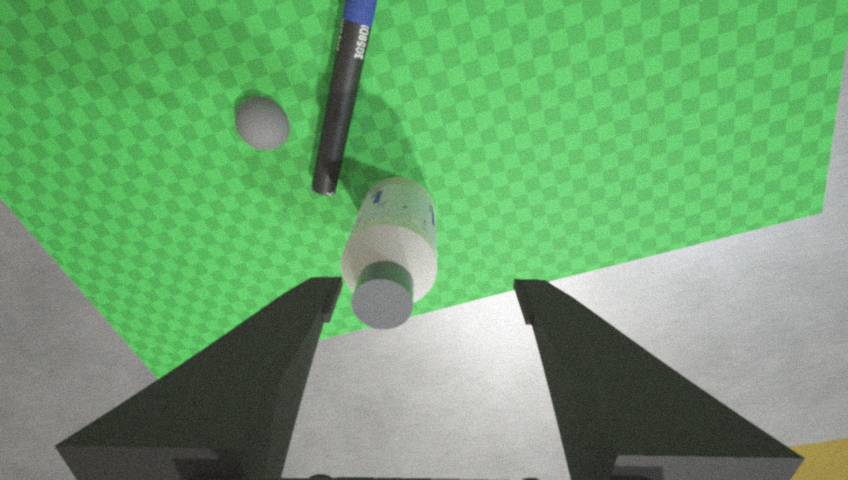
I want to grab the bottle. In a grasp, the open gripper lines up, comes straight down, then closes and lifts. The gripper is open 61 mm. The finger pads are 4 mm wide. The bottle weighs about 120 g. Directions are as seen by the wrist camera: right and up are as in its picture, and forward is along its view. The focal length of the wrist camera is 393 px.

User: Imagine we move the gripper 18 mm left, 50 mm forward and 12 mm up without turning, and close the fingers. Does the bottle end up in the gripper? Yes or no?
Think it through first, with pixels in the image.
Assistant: Open fingertips: (327, 245) and (453, 246)
Their height above the table: 83 mm
Way in: clear.
The fingers overlap it by 4 mm from their tips.
They meet a corner or a slope.
That's too steep for friction to hold.
Answer: No

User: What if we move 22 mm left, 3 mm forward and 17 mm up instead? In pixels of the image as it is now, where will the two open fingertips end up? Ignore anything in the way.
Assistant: (285, 233) and (451, 235)

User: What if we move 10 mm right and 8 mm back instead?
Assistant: (367, 283) and (548, 285)

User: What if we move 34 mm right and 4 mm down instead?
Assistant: (438, 290) and (608, 293)

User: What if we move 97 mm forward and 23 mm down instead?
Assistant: (376, 301) and (476, 303)
